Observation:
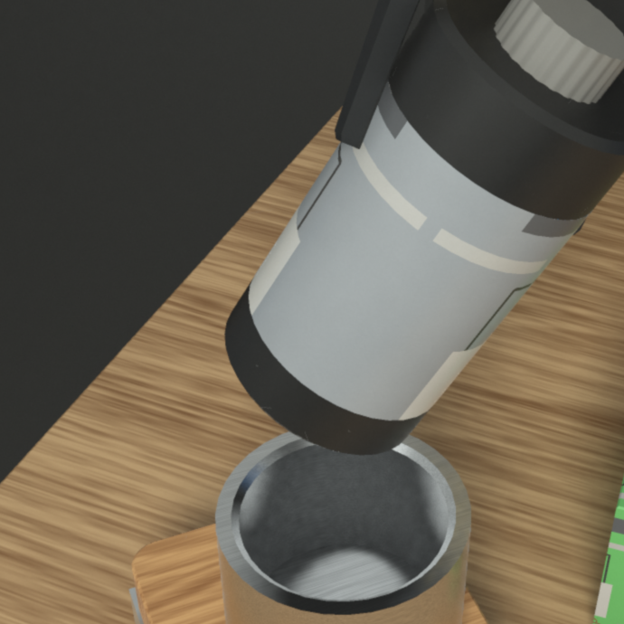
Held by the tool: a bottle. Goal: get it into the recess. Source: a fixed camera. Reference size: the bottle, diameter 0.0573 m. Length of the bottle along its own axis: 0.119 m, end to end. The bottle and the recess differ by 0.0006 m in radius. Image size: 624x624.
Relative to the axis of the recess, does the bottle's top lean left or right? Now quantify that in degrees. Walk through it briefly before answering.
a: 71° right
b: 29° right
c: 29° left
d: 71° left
Lower end at [319, 375]
50 mm back along its center line: [416, 242]
If it were straight, that would be at [315, 221]
The difference has a component of 100.5 px right
At about 4.11 px/mm, that's 100.5 / 4.11 = 24.5 mm
Its top leans asin(24.5 / 50) = 29° that way, so its lower end points left
Final answer: b
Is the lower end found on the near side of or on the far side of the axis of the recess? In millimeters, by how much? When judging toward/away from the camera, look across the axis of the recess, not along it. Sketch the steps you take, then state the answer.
Lower end at [319, 375], recess at [344, 510]
Gap along the axis ≈ 38.3 mm
Pushed straight in, it lands at [321, 474]
Its miss has a component of 36.9 px to the far side
Scale that way ≈ 2.63 px/mm
Offset = 36.9 / 2.63 = 14.0 mm
Final answer: far side, 14.0 mm
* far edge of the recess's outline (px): [342, 436]
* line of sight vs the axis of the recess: 42°
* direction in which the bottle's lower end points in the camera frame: [-0.52, 0.68, 0.52]
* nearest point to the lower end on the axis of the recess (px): [343, 411]
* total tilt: 29°
